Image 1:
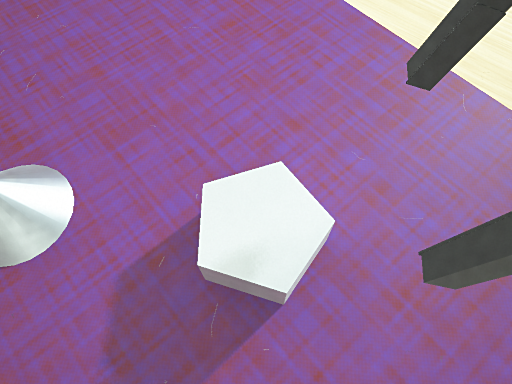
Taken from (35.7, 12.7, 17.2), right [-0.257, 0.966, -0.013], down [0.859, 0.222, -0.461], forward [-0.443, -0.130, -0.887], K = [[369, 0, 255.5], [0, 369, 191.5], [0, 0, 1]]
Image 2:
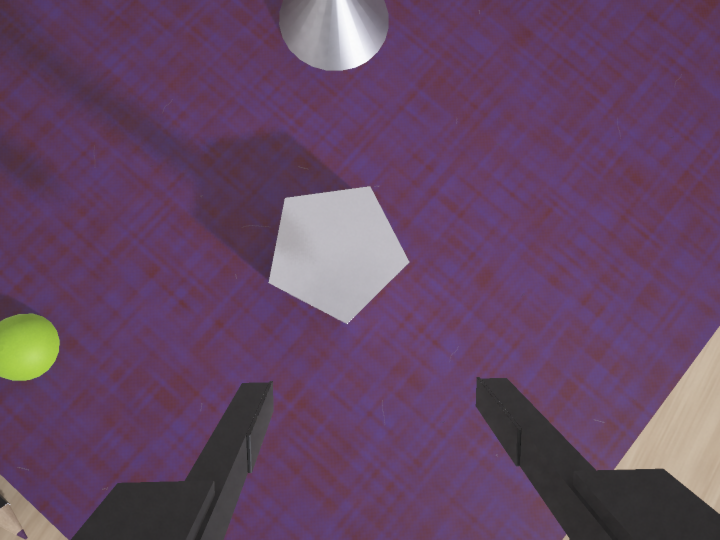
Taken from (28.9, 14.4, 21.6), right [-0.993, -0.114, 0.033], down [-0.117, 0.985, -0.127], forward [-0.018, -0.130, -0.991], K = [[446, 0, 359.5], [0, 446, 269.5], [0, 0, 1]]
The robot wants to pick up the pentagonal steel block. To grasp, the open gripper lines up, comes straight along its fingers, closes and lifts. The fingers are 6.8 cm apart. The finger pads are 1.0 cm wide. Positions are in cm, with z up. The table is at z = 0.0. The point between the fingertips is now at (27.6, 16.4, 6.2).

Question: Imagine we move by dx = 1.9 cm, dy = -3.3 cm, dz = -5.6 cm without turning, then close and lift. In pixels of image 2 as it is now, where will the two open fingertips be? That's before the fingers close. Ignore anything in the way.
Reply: (260, 301) and (406, 299)

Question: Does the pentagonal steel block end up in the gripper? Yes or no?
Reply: No

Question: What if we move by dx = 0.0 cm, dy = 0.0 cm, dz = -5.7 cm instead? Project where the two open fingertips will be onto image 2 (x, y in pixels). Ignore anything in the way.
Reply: (291, 376) and (439, 374)

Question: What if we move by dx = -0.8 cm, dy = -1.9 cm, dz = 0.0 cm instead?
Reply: (306, 341) and (504, 338)
